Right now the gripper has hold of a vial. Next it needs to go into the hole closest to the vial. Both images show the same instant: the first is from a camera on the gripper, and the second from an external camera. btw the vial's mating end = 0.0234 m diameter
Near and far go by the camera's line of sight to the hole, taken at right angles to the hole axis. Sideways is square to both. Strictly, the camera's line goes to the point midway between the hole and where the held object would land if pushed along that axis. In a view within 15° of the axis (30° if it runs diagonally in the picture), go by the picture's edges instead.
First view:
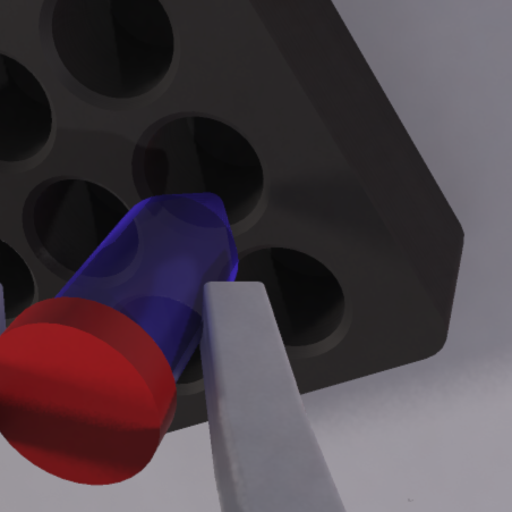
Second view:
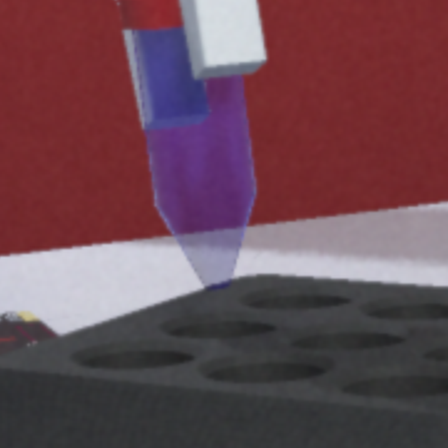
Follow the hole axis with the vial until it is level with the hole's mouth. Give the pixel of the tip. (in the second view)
[218, 320]
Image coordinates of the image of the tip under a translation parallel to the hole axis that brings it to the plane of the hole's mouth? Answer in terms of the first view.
[221, 186]
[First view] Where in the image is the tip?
[209, 205]
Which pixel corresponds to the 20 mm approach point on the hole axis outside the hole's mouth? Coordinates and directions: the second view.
[218, 239]
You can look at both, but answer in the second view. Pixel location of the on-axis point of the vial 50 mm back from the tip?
[189, 73]
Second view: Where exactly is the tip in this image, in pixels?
[217, 286]
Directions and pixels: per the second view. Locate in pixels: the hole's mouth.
[222, 324]
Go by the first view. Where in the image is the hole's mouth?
[199, 178]
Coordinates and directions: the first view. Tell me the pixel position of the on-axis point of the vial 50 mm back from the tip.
[118, 335]
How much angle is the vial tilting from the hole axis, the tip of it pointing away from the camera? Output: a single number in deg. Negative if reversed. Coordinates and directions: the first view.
4
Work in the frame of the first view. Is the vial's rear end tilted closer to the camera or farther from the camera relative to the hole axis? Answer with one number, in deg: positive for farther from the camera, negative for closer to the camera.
-4
